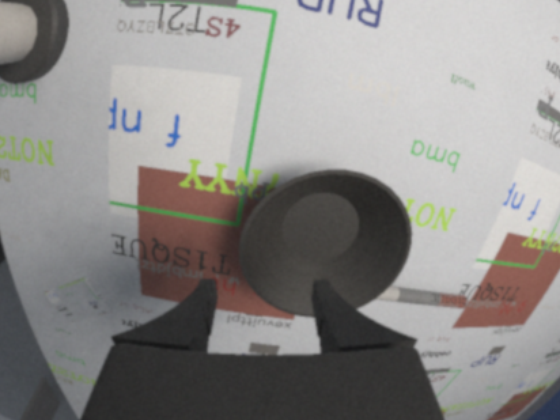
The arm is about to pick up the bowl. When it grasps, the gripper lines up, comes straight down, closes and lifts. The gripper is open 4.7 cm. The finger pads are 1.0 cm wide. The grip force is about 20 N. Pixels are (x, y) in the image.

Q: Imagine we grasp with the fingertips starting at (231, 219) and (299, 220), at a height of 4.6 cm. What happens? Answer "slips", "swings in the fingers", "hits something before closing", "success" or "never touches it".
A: never touches it
